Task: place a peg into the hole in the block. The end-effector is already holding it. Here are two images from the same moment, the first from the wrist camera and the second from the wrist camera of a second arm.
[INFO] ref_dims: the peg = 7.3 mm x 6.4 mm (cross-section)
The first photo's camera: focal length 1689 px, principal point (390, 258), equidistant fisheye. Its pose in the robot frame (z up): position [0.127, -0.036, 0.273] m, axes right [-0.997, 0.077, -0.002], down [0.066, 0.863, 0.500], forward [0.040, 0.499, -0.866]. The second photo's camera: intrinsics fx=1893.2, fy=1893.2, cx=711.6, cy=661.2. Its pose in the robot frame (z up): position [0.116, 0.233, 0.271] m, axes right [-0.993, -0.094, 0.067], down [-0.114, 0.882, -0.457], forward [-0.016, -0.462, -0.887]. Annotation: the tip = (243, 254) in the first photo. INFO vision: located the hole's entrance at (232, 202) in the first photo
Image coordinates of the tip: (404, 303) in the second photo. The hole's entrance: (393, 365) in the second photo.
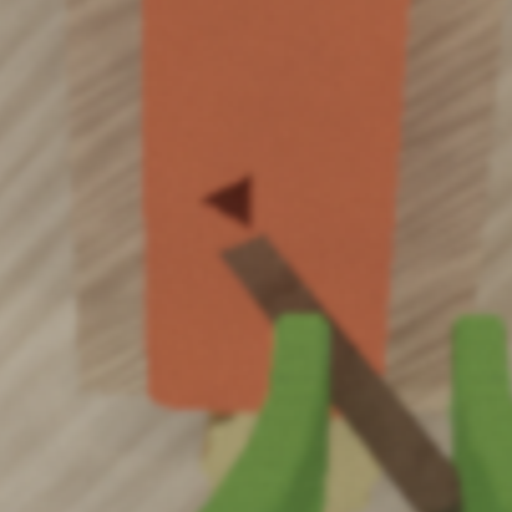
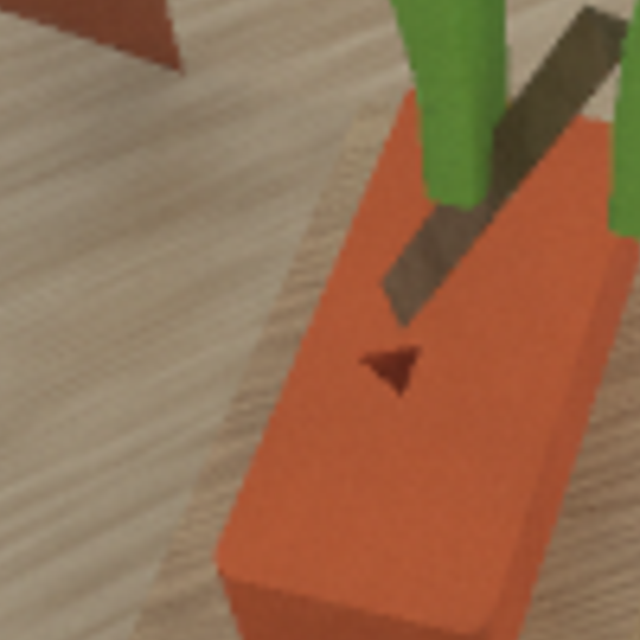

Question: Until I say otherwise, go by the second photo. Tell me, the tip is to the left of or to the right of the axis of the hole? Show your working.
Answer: Tip at (404, 303), hole at (393, 365)
Gap along the axis ≈ 14.9 mm
Pushed straight in, it lands at (413, 370)
Its miss has a component of 18.2 px to the right
Scale that way ≈ 7.28 px/mm
Offset = 18.2 / 7.28 = 2.5 mm
Final answer: right
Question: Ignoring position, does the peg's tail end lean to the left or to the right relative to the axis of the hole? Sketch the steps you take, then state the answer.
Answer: Tip at (404, 303)
50 mm back along its center line: (565, 96)
If it were straight, that would be at (369, 15)
The difference has a component of 184.6 px to the right
At about 9.18 px/mm, that's 184.6 / 9.18 = 20.1 mm
Its tail end leans asin(20.1 / 50) = 24° that way, so its tip points to the left
Final answer: right
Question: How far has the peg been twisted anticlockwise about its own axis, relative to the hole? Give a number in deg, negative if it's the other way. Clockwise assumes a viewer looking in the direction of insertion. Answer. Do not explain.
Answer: -17
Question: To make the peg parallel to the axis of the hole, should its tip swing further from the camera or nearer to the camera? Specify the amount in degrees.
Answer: nearer, 11°
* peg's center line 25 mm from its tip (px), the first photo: (315, 347)
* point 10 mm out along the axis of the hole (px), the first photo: (226, 235)
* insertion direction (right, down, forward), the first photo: [0.00, -0.50, 0.87]
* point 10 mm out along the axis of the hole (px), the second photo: (387, 320)
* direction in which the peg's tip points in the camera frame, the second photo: [-0.49, 0.30, 0.82]
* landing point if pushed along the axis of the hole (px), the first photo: (251, 204)
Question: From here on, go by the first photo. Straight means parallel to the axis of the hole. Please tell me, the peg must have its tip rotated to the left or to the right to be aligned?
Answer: To the right.
